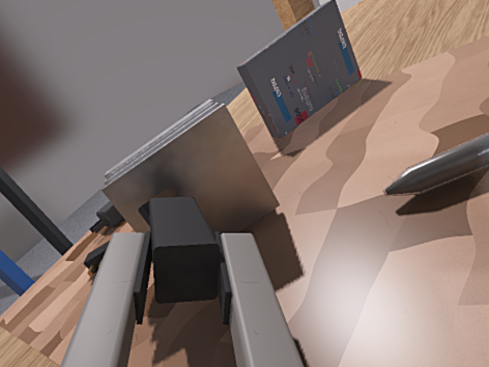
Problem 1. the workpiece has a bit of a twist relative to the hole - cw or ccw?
cw
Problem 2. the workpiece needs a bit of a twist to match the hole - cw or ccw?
ccw
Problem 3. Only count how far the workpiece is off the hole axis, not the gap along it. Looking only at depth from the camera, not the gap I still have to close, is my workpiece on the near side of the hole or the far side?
It's on the near side.
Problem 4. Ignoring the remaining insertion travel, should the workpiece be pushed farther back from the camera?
Yes.
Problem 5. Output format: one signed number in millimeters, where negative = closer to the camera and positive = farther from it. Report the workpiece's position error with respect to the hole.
-3.5
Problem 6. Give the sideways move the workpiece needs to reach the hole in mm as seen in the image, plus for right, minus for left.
-2.9 mm
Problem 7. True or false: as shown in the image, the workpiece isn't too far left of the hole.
True
